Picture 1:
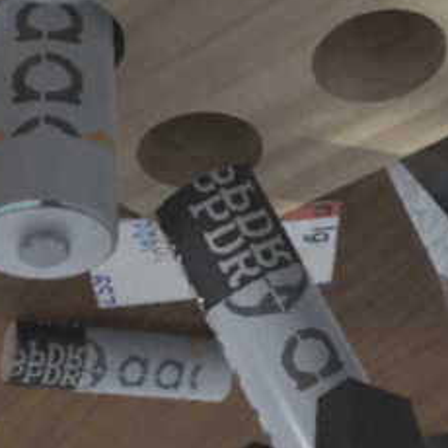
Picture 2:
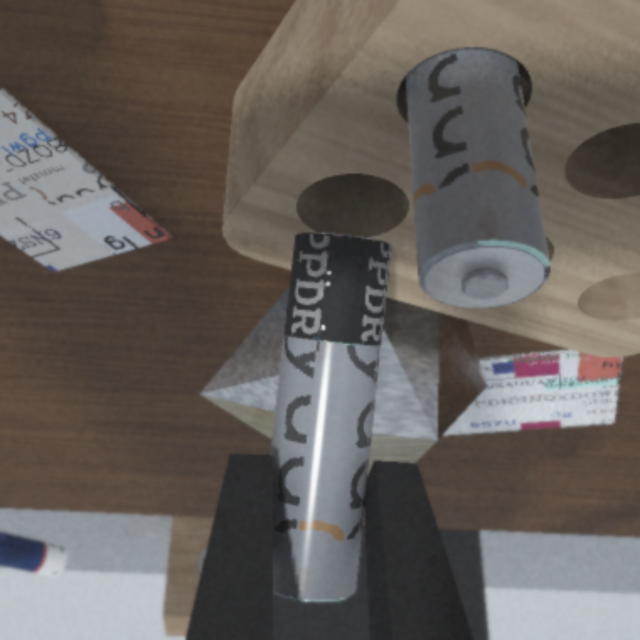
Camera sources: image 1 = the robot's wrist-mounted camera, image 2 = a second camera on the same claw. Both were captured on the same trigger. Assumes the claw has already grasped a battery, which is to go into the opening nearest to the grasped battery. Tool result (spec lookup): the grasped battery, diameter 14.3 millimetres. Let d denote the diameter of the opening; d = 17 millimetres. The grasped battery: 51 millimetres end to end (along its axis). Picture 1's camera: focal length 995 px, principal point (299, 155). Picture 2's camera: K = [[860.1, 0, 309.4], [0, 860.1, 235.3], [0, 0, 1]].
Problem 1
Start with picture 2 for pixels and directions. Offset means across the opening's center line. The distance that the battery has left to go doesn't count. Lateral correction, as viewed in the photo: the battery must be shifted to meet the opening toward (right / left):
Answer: Right
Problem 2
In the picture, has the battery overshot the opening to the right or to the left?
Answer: It has overshot to the left.
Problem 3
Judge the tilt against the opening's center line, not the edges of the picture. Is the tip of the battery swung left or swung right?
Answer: It's swung right.
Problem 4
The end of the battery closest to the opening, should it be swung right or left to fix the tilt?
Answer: It should be swung left.
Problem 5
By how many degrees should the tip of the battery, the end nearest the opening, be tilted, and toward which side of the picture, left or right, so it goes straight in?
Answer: 6.8° to the left
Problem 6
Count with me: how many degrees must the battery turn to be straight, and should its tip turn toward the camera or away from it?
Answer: 28.4 degrees, away from the camera.
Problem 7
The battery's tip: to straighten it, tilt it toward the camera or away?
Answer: Away, by 28.4°.
